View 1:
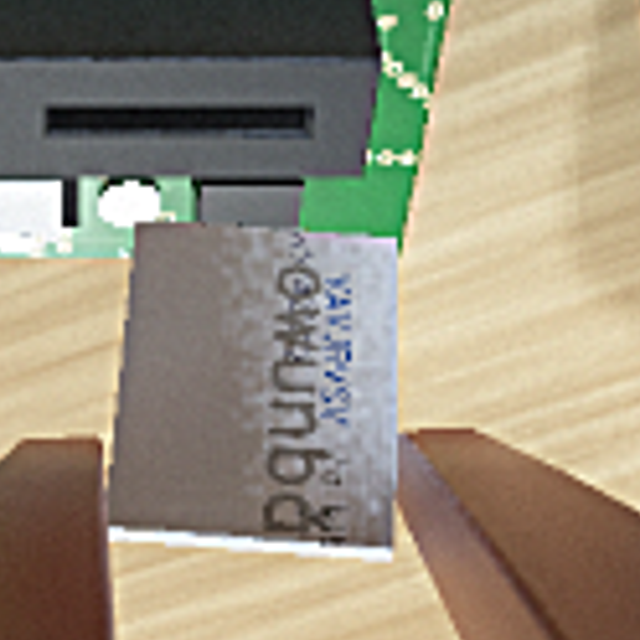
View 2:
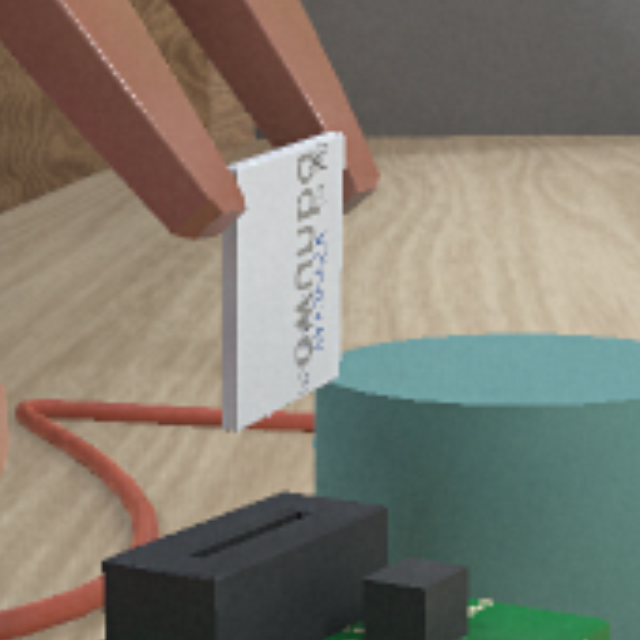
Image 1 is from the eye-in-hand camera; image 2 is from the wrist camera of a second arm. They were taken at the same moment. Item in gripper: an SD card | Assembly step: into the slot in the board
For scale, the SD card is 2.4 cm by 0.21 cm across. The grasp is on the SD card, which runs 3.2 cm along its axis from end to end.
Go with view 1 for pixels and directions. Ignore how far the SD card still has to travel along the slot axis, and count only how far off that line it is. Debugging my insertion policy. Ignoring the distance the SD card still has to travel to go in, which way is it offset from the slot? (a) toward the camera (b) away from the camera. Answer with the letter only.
b

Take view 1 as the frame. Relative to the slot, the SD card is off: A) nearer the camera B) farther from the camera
B

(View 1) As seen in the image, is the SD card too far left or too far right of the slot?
Too far right

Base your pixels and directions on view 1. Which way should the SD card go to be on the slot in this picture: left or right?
left

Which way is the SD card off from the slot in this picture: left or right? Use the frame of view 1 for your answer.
right

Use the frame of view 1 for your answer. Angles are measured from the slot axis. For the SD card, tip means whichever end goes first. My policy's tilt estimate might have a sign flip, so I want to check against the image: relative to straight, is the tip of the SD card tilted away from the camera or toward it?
The tip is tilted toward the camera.

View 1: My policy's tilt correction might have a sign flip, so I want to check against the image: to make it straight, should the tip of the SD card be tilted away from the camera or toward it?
The tip should be tilted away from the camera.

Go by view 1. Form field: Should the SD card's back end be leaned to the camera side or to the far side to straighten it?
The back end should be leaned 6° to the camera side.

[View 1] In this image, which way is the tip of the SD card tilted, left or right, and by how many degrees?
Right, 7 degrees
